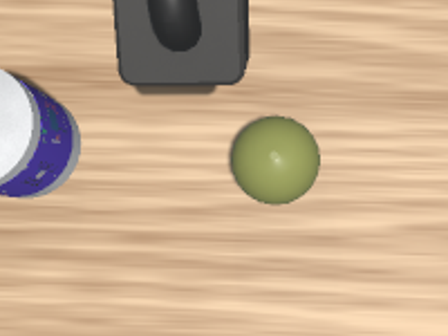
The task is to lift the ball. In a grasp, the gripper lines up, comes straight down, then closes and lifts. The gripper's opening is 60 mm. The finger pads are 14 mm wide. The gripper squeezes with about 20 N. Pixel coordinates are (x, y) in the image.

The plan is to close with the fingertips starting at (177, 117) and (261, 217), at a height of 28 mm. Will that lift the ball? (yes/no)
no
